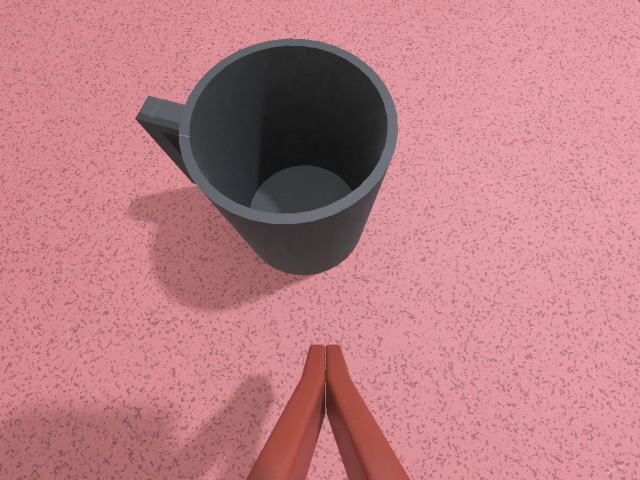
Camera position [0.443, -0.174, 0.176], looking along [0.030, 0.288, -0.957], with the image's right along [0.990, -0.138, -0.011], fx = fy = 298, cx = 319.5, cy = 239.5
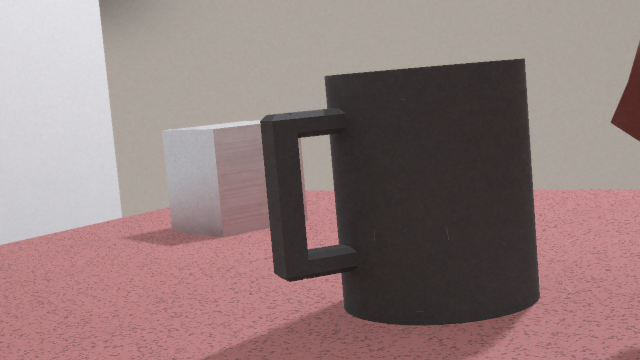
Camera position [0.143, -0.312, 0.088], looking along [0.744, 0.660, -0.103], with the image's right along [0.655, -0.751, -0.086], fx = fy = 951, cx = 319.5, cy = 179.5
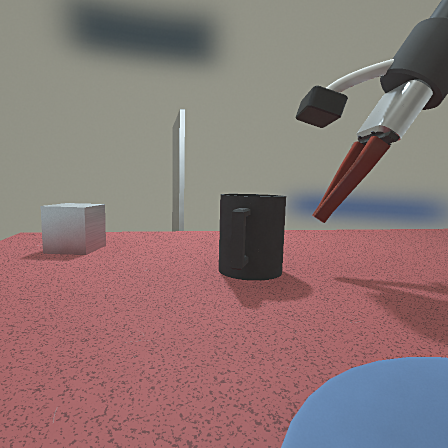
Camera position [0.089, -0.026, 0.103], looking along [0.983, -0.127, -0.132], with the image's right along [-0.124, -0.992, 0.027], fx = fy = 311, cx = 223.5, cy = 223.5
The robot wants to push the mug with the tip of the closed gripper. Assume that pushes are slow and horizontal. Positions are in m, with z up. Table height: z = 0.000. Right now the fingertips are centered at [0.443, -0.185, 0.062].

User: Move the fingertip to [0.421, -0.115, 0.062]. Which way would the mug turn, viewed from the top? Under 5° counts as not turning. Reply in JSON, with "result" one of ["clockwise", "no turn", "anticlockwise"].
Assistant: {"result": "clockwise"}

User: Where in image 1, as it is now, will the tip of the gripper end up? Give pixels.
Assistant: [249, 193]

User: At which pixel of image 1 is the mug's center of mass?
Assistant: [288, 185]
